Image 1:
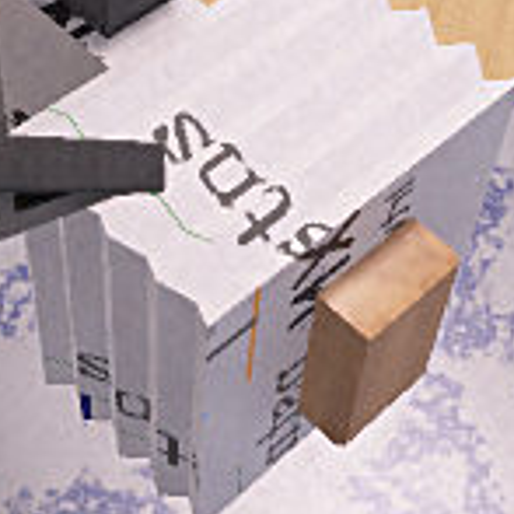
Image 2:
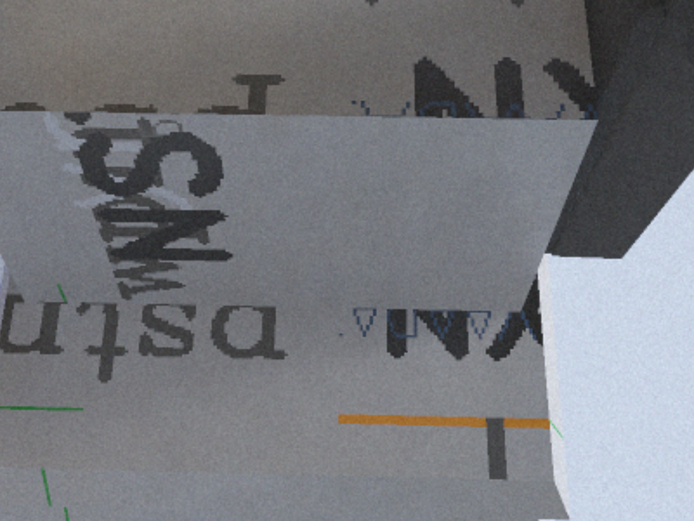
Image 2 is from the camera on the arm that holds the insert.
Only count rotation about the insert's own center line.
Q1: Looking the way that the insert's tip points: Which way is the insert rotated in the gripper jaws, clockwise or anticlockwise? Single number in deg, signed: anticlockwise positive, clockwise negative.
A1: 0
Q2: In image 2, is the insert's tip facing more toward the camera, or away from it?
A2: away
